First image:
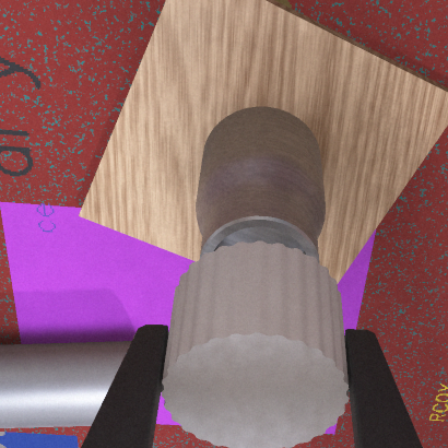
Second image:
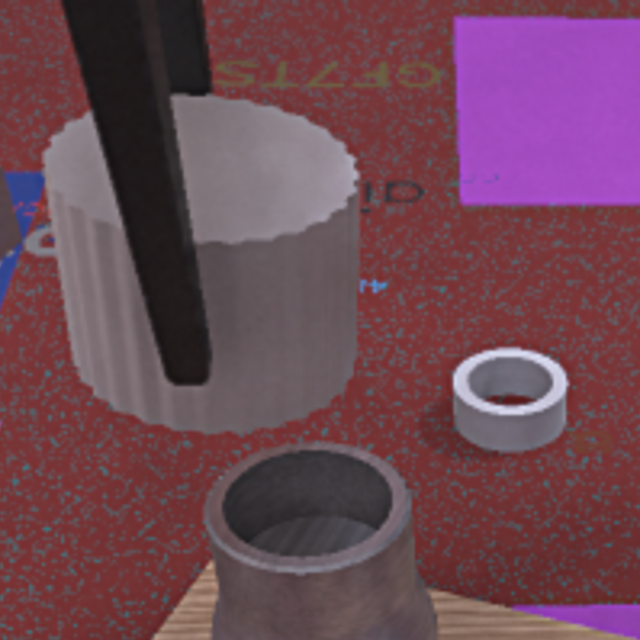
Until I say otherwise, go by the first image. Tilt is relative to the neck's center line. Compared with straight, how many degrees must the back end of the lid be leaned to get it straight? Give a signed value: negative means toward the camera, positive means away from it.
-5°
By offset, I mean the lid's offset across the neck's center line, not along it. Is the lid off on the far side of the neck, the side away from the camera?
No
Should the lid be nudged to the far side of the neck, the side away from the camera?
Yes
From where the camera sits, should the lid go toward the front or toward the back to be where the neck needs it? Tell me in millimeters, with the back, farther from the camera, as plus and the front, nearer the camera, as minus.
+9.1 mm
